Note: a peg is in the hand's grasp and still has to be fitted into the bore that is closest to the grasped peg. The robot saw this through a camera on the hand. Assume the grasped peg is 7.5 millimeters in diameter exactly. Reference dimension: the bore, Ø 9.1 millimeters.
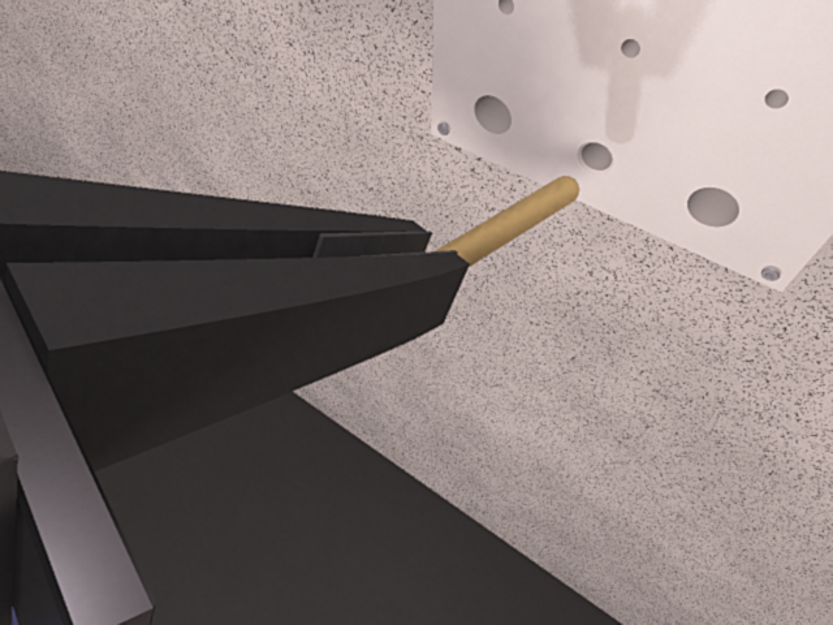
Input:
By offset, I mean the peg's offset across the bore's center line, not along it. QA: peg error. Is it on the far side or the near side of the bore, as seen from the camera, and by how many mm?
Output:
Near side, 3.8 mm

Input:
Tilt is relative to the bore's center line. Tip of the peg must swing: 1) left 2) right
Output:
1

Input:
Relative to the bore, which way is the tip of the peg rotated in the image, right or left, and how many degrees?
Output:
Right, 16.5 degrees
